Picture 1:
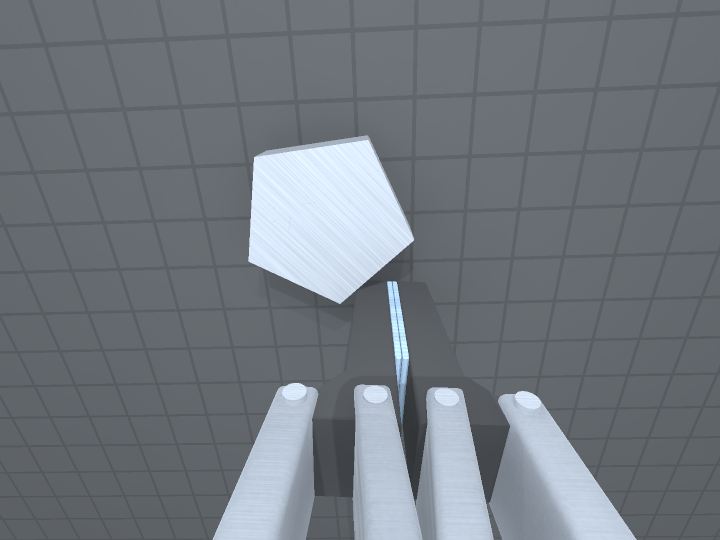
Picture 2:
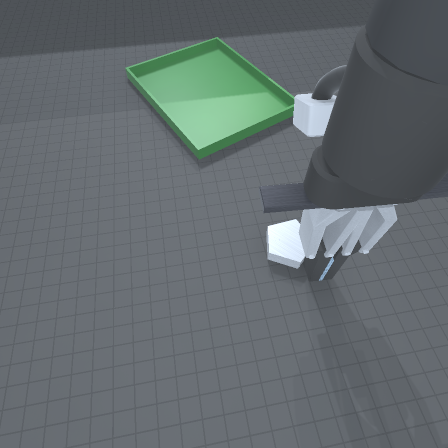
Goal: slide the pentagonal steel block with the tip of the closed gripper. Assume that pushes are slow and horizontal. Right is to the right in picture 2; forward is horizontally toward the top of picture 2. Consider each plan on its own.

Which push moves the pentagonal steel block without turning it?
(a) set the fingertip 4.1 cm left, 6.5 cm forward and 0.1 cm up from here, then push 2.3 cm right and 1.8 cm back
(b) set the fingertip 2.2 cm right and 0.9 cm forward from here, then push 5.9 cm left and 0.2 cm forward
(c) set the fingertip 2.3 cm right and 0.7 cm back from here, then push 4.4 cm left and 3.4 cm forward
(c)
